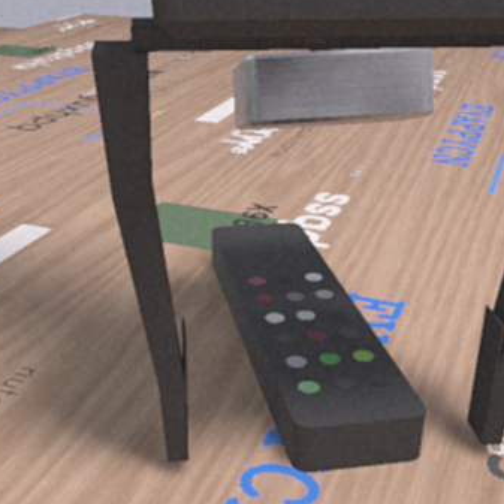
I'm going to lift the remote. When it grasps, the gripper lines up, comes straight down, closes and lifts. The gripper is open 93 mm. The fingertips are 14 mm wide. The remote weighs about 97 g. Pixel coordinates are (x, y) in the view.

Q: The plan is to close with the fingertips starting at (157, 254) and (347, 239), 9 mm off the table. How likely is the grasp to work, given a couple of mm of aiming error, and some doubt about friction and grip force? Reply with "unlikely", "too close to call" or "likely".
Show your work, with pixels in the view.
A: Way in: clear.
The fingers overlap it by 9 mm from their tips.
Width at the pads: 43 mm
Once gripped, the pads press on it head-on.
Weight: about 97 g
Center of mass: (296, 320), 74 mm horizontally from the middle of where it's gripped
The pads can hold that.
Answer: likely
